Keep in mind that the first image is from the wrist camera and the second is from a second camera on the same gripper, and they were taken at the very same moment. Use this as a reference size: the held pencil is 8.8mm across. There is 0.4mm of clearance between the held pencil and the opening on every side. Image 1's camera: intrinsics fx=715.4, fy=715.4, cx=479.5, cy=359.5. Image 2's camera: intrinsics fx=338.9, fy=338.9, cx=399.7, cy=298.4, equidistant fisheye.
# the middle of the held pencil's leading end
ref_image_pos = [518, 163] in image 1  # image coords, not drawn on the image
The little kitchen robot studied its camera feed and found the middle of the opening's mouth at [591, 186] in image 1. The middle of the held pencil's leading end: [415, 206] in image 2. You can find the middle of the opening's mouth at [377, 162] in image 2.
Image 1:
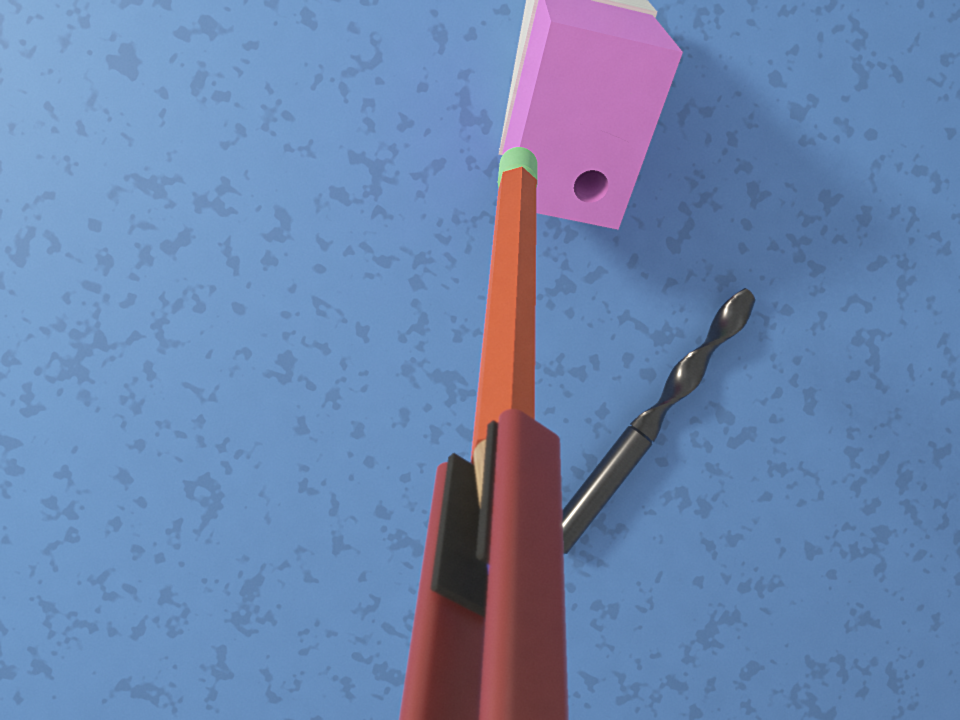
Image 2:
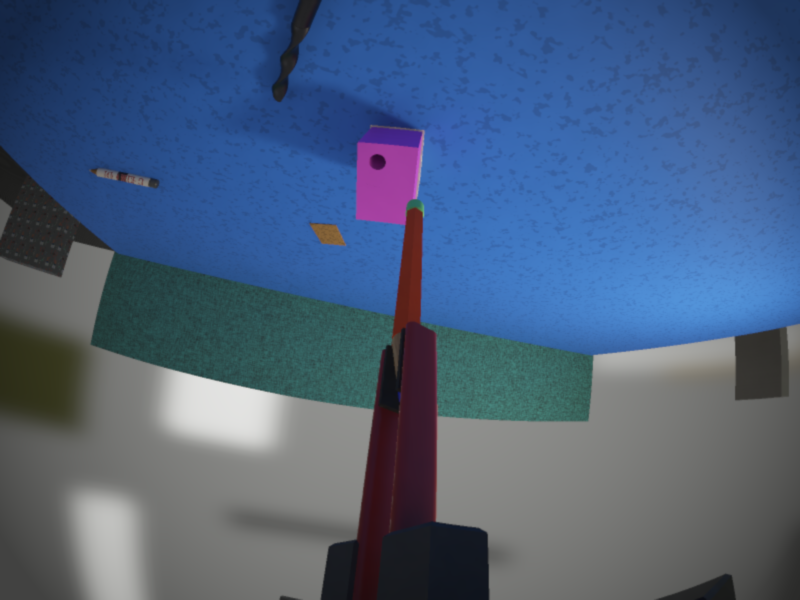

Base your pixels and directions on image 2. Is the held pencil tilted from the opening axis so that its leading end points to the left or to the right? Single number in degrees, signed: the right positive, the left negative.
-2
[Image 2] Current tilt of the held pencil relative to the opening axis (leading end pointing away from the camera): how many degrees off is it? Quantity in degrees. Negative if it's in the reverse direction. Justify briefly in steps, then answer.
Leading end at [415, 206]
50 mm back along its center line: [411, 258]
If it were straight, that would be at [404, 262]
The difference has a component of 5.5 px nearer to the camera
At about 2.18 px/mm, that's 5.5 / 2.18 = 2.5 mm
Its rear end leans asin(2.5 / 50) = 3° that way, so its leading end points further from the camera
Answer: 3
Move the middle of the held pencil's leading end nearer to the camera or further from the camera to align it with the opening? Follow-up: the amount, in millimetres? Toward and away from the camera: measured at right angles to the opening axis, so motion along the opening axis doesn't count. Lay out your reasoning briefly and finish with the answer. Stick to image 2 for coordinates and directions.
Image 2: leading end at [415, 206], opening at [377, 162]
Image 1: leading end at [518, 163], opening at [591, 186]
Let g be the gap along the axis, d the offset away from image 2's camera, and s the offset to the right in image 2
s ≈ 26.6 mm
In image 2 it looks 10.1 mm out along the axis: 0.35 g + 0.92 d - 0.18 s = 10.1
In image 1 it looks -10.0 mm out along the axis: 0.42 g - 0.64 d - 0.64 s = -10.0
Solving: g = 26.2 mm, d = 6.2 mm
Answer: nearer, 6.2 mm
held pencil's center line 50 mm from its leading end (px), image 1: [512, 280]
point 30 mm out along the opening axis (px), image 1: [604, 237]
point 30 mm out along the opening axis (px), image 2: [366, 181]
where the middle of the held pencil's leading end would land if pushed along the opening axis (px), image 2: [418, 186]
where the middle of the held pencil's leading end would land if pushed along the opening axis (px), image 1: [515, 124]
